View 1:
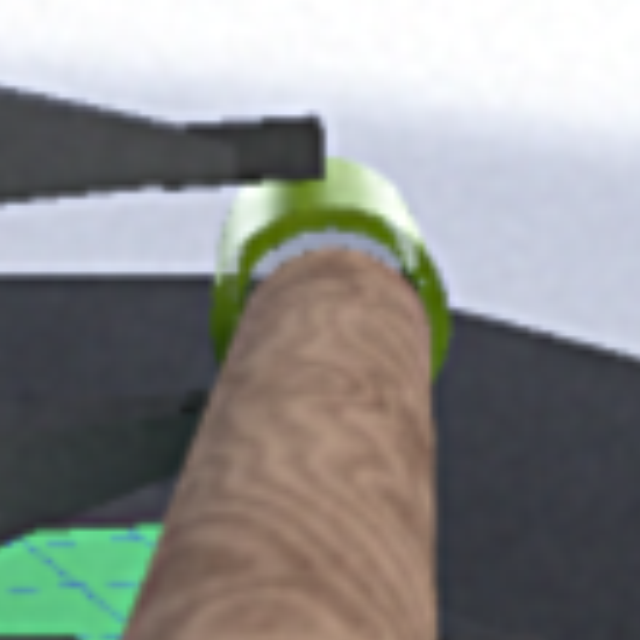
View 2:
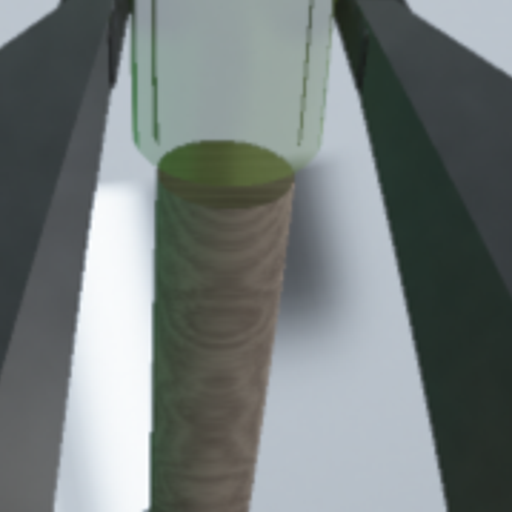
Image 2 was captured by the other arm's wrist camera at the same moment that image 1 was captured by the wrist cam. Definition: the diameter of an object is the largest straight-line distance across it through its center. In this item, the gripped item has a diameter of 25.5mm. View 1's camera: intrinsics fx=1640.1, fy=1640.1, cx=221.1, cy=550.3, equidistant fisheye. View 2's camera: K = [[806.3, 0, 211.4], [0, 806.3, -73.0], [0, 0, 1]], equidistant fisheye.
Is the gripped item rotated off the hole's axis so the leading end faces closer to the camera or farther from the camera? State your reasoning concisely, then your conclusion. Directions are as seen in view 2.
Leading end at (225, 172)
50 mm back along its center line: (210, 365)
If it were straight, that would be at (218, 351)
The difference has a component of 15.7 px closer to the camera
At about 3.34 px/mm, that's 15.7 / 3.34 = 4.7 mm
Its tail end leans asin(4.7 / 50) = 5° that way, so its leading end points farther from the camera
Answer: farther
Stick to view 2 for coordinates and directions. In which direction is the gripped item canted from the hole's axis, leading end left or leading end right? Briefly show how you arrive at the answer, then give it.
Leading end at (225, 172)
50 mm back along its center line: (210, 365)
If it were straight, that would be at (218, 351)
The difference has a component of 6.7 px left
At about 4.64 px/mm, that's 6.7 / 4.64 = 1.4 mm
Its tail end leans asin(1.4 / 50) = 2° that way, so its leading end points right
Answer: right
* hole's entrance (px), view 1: (330, 323)
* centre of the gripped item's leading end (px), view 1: (335, 340)
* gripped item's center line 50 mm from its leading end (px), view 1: (312, 471)
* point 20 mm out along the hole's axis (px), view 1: (336, 360)
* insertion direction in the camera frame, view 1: [0.02, -0.36, 0.93]
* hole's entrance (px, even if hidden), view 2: (227, 130)
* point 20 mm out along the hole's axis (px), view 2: (224, 217)
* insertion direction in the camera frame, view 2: [0.02, -0.95, -0.32]
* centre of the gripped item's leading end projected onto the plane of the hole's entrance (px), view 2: (227, 129)
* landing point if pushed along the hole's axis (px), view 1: (332, 323)
